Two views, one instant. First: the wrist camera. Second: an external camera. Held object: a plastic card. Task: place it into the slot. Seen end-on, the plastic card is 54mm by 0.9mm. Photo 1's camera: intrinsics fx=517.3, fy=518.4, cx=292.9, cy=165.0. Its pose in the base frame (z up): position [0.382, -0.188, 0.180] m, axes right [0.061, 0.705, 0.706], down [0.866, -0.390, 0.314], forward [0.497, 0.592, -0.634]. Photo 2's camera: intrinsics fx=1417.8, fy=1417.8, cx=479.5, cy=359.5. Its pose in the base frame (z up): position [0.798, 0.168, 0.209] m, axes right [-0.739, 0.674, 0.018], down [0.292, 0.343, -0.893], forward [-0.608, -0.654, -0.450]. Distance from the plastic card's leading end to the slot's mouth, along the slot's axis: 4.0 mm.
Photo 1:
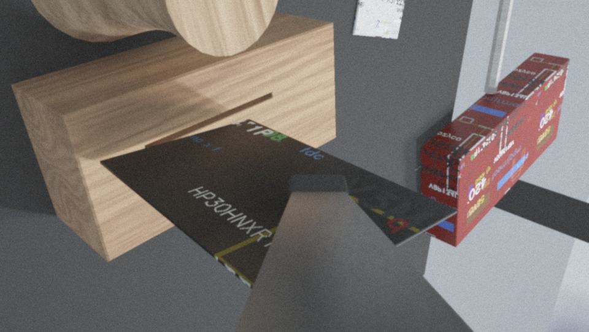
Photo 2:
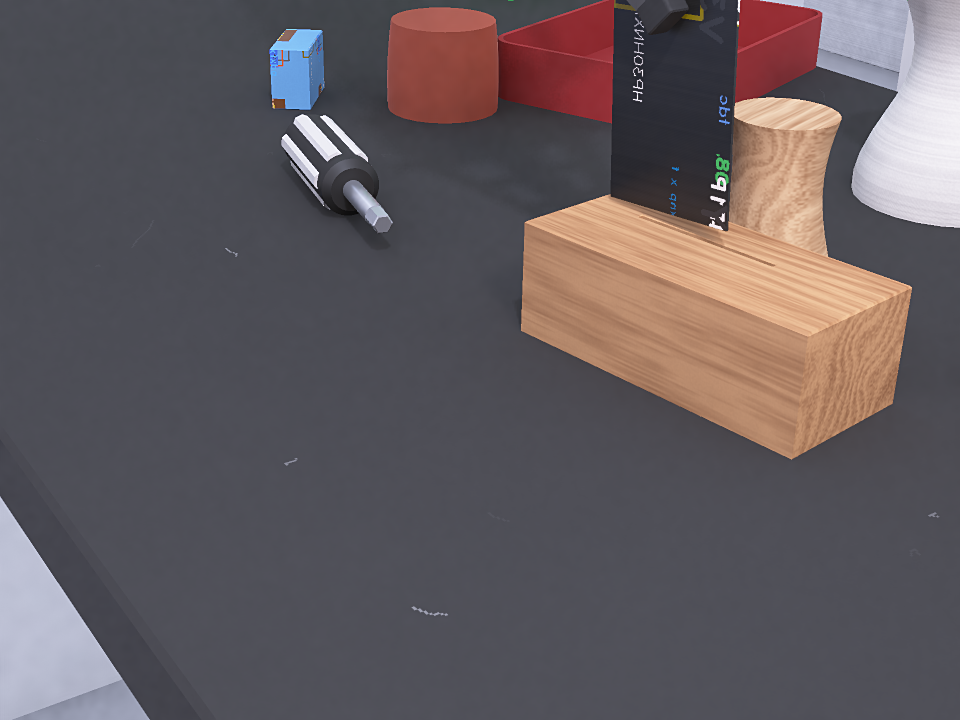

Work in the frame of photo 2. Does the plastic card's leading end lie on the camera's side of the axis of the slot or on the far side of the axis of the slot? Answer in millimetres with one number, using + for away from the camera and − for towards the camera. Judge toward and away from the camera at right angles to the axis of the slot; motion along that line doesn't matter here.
+11
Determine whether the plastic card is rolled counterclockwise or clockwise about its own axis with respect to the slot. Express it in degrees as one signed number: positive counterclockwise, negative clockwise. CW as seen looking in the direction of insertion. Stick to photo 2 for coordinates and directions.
-5
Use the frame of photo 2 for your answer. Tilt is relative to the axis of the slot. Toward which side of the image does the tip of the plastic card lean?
Right
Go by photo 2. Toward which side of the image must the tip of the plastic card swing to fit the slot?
Left
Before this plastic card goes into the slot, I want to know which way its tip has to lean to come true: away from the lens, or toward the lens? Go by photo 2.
Away from the lens
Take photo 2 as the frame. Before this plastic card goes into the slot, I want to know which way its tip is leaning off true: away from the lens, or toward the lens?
Toward the lens
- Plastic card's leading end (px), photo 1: (181, 139)
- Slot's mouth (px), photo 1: (214, 119)
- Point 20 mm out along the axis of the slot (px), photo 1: (252, 135)
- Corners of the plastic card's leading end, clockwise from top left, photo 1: (103, 159), (245, 119), (245, 121), (104, 162)
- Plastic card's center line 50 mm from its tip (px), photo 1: (275, 193)
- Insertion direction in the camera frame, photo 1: [-0.71, -0.31, 0.63]
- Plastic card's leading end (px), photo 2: (666, 213)
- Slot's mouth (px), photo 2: (704, 239)
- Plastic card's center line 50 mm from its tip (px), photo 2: (672, 59)
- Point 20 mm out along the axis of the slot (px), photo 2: (710, 180)
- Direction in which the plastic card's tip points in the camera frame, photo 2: [0.02, 0.93, 0.37]
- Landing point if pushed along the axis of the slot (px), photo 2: (665, 224)
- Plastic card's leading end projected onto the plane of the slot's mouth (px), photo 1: (174, 135)
